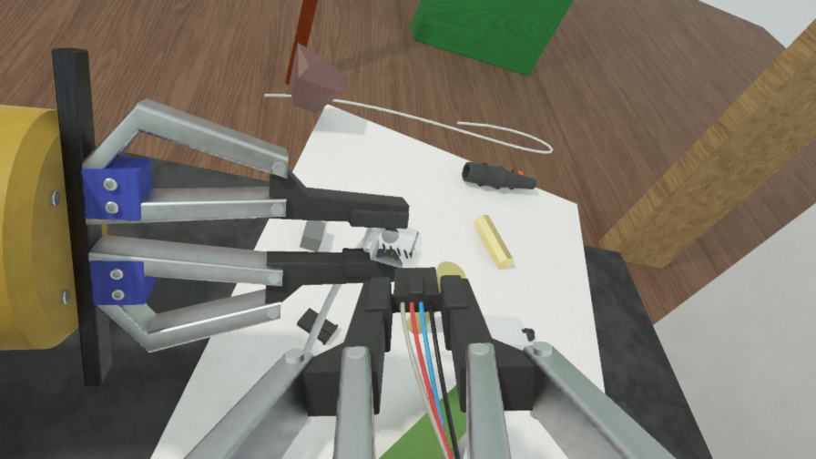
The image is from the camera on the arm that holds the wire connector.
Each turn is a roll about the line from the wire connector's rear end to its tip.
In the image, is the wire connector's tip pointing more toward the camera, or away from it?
Away
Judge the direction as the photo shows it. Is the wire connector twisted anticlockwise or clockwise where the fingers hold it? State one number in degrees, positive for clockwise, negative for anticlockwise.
0
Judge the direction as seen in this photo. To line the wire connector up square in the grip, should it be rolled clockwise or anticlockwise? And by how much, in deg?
0°
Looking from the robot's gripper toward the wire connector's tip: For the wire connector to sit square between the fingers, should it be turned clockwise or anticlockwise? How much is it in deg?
0°
